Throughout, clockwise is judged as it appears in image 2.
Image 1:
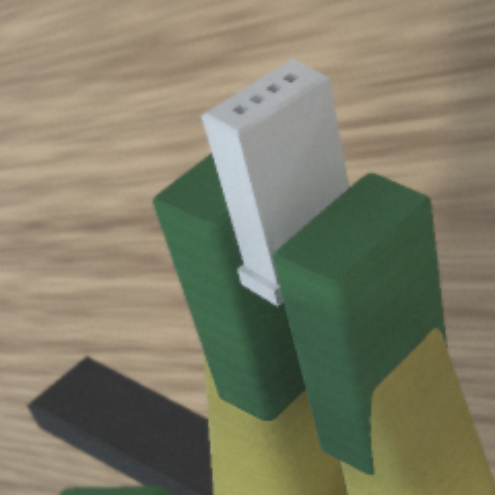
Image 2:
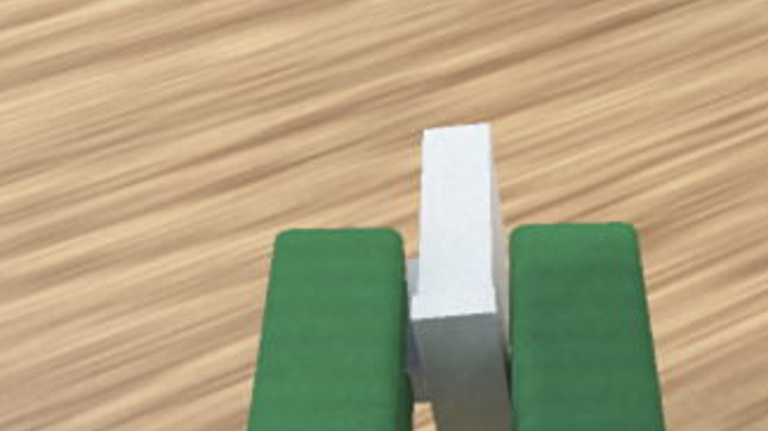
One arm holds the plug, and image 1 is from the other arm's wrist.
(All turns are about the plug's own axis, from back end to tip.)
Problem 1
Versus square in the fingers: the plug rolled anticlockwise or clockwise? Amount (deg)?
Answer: 6 degrees anticlockwise
